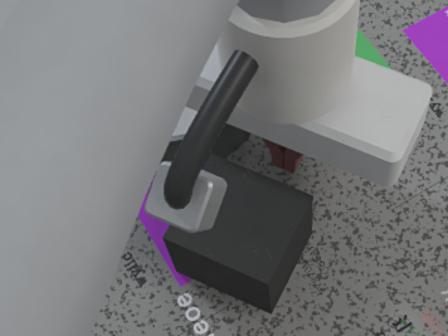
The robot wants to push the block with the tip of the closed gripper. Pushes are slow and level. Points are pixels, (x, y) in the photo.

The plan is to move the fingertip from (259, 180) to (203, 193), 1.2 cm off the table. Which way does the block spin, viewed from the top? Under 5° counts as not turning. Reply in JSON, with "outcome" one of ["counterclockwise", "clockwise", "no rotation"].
{"outcome": "counterclockwise"}
